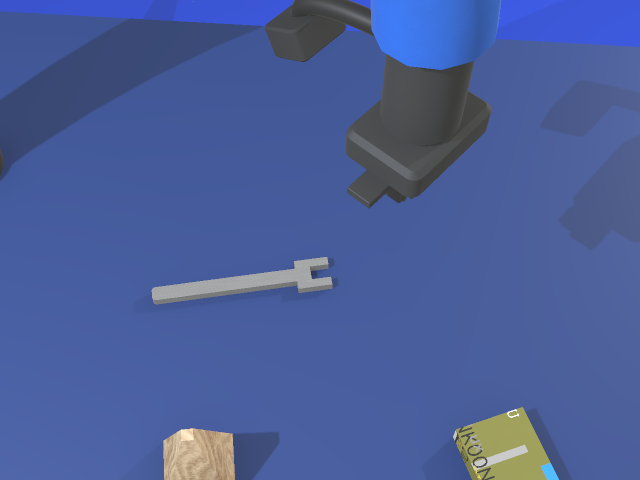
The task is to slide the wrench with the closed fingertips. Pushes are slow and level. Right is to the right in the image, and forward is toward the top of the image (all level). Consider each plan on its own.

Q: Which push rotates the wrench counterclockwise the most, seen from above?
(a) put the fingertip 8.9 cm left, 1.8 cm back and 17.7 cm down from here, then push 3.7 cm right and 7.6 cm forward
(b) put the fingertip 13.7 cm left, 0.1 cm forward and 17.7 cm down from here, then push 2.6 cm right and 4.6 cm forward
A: (a)

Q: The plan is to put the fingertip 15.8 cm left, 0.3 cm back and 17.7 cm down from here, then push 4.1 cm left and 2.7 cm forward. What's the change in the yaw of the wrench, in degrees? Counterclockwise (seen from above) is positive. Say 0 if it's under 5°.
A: -16

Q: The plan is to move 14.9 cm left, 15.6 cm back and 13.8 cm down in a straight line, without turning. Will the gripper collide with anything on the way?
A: Yes.

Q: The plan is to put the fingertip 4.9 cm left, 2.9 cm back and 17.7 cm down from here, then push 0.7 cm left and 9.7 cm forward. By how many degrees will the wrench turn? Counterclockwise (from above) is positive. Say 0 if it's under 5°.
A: 29

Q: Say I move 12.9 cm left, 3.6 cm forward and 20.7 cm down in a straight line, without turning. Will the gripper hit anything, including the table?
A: Yes

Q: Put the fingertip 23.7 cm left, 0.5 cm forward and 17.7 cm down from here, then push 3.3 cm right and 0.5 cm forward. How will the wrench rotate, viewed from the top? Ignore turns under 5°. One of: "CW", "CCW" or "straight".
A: straight

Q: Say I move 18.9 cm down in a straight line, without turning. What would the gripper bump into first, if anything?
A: The table

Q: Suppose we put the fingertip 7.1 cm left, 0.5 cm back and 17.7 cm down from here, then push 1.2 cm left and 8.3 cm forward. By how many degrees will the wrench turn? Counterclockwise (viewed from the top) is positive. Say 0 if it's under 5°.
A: 42

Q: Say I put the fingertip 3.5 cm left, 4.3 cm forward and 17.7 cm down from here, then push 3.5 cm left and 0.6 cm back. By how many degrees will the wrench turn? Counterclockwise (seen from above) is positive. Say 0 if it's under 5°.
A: 0

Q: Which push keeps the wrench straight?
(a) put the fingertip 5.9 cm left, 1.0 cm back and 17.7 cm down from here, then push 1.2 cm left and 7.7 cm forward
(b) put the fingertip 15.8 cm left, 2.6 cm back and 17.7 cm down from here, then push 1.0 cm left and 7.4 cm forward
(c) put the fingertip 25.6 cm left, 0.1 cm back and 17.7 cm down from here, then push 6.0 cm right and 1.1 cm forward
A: (c)

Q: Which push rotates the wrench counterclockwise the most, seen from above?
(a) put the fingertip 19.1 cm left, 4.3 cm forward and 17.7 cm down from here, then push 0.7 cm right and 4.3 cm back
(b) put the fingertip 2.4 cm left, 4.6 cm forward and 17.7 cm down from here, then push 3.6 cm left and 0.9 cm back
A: (a)
